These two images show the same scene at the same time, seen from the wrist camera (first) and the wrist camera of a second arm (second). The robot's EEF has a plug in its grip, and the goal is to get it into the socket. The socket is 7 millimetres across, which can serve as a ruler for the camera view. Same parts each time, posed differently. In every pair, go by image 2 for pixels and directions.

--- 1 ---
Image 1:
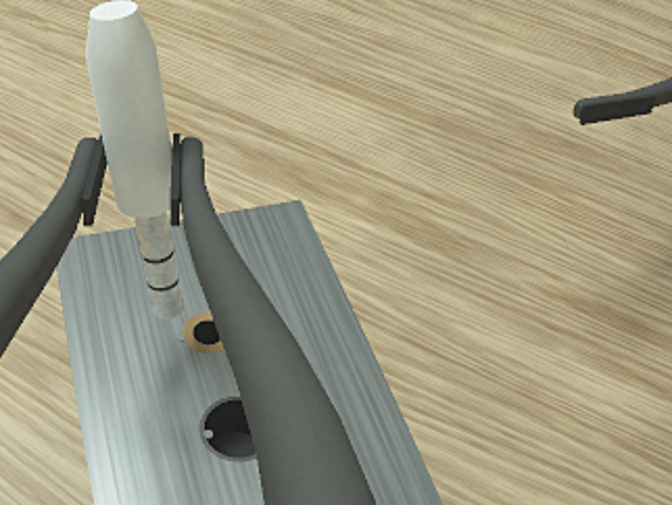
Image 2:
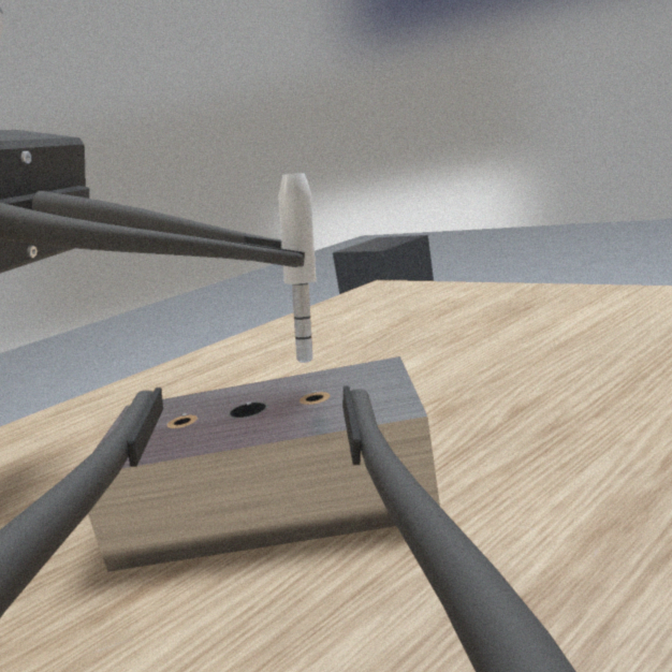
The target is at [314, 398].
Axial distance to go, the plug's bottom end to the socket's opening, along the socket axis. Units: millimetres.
12 mm

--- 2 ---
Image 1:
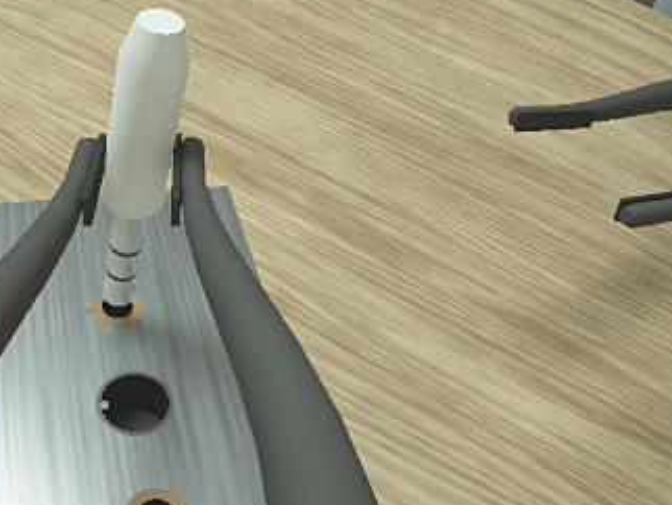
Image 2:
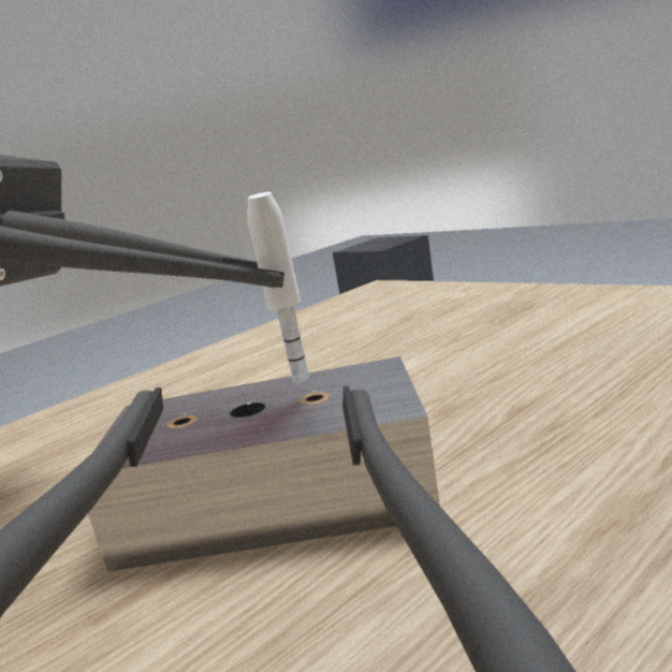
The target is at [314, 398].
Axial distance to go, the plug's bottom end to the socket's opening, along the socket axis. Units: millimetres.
8 mm
